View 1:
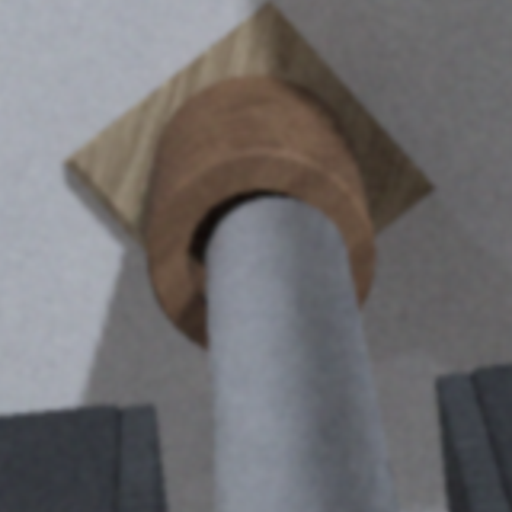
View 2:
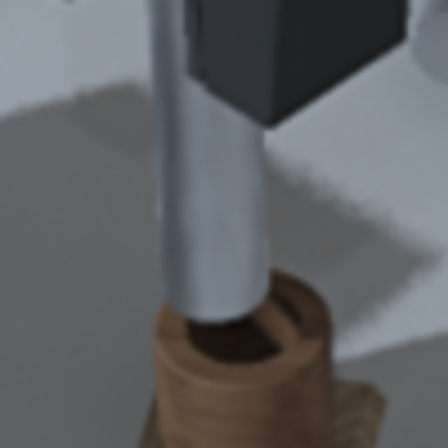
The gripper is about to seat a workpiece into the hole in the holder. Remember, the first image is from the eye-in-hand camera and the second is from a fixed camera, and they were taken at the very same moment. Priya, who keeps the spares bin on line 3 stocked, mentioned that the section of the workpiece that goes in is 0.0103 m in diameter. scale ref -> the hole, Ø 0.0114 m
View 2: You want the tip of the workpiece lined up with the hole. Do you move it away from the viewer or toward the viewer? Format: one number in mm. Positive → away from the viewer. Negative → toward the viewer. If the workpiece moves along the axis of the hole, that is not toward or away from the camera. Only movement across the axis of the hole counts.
0.7

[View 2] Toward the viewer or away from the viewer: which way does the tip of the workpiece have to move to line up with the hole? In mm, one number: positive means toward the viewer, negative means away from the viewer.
-0.7

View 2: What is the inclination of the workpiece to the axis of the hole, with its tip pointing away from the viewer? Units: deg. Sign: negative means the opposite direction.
-1.0

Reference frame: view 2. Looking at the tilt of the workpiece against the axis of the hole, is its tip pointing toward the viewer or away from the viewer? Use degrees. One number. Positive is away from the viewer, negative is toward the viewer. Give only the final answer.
-1.0

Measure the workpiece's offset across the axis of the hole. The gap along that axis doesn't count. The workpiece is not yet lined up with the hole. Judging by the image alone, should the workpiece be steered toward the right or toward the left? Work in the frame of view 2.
Toward the right

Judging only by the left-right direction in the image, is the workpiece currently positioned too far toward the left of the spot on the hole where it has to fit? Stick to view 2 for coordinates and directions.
Yes
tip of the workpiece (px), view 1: [276, 264]
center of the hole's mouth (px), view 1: [261, 259]
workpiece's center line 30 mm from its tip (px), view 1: [303, 485]
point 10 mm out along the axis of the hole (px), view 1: [265, 318]
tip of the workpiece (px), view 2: [215, 284]
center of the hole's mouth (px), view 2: [242, 324]
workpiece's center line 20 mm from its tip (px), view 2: [208, 125]
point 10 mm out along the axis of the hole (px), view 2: [240, 250]
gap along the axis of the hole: 6.4 mm
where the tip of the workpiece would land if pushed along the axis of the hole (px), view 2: [216, 331]
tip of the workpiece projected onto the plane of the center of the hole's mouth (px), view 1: [273, 228]

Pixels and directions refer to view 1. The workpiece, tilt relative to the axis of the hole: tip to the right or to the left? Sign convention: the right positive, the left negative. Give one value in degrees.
-0.9
